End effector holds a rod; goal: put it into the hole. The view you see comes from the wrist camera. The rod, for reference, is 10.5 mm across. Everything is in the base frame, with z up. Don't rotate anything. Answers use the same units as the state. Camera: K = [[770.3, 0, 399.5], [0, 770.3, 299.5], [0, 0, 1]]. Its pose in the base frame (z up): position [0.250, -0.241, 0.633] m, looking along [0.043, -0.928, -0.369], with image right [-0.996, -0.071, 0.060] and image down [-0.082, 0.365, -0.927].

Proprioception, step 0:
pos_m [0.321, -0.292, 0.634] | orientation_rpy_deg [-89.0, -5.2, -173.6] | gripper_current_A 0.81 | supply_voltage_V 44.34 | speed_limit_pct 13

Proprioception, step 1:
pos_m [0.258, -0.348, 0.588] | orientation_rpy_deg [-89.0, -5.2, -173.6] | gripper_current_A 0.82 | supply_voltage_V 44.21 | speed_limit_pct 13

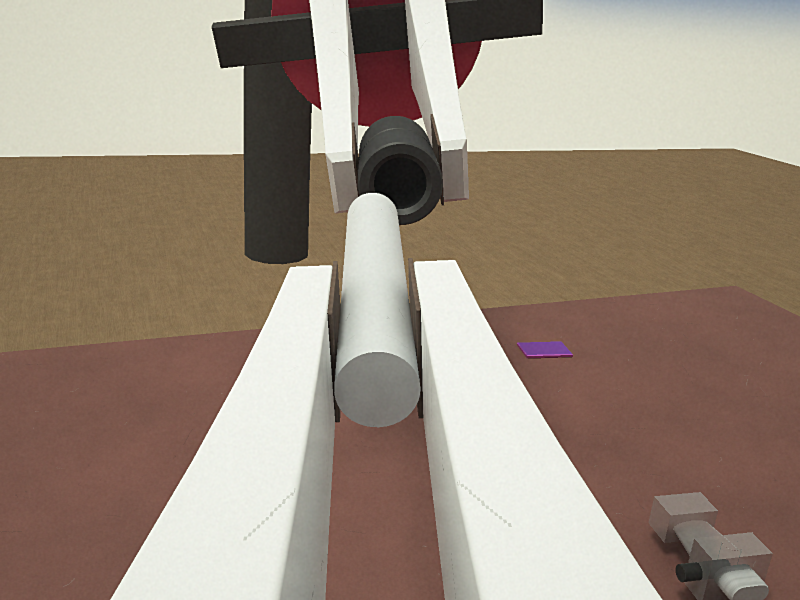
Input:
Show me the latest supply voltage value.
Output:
44.21 V

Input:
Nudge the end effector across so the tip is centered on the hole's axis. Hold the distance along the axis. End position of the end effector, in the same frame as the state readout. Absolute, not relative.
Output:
[0.252, -0.349, 0.591]

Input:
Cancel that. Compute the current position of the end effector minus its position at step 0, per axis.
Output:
[-0.063, -0.056, -0.046]
